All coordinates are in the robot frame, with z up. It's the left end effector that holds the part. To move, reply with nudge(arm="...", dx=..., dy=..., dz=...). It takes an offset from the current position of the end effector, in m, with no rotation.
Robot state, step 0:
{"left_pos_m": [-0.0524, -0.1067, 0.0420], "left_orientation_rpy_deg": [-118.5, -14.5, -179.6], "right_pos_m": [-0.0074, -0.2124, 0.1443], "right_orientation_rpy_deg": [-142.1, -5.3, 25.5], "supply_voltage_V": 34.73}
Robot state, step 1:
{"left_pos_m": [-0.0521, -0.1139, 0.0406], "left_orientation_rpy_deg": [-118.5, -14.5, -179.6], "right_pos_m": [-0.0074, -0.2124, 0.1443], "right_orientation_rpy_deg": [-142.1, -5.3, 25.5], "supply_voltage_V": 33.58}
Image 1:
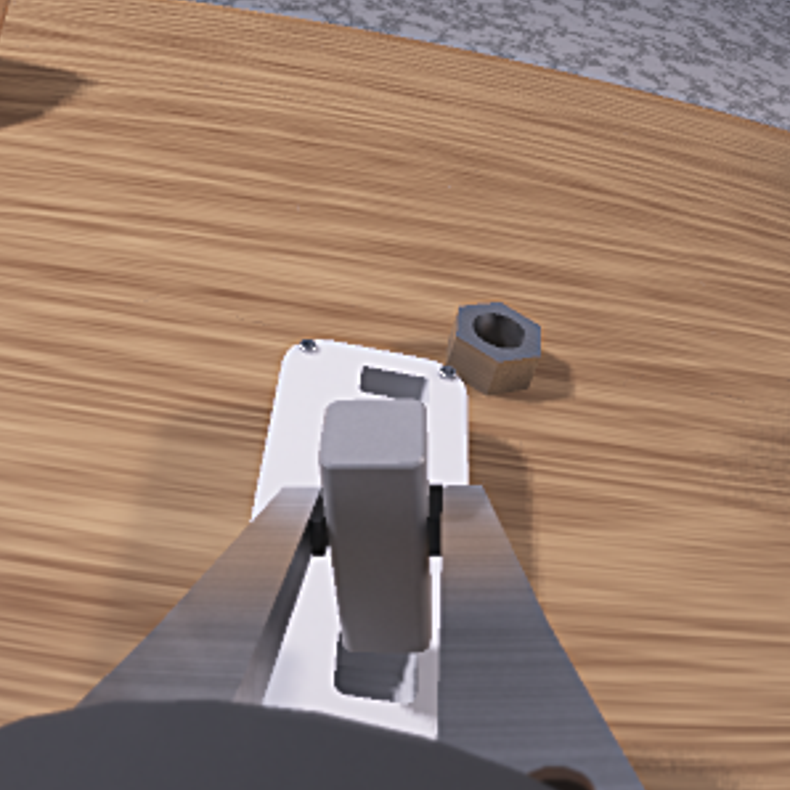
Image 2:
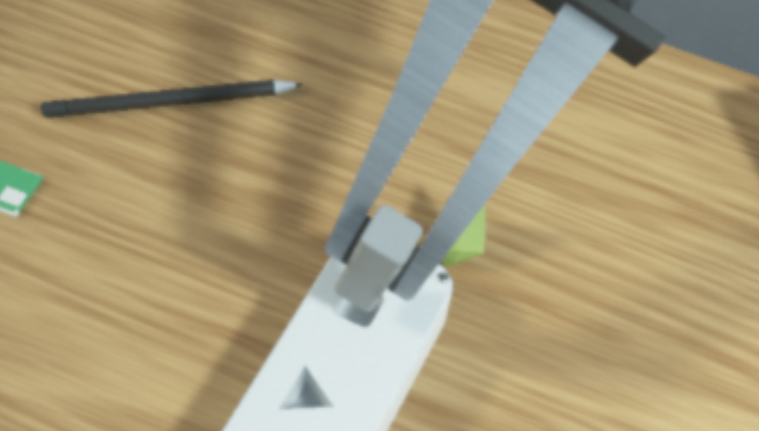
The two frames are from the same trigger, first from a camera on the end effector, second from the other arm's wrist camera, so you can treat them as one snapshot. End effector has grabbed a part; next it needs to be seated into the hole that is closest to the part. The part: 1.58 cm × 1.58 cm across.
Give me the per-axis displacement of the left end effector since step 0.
[0.0003, -0.0072, -0.0014]
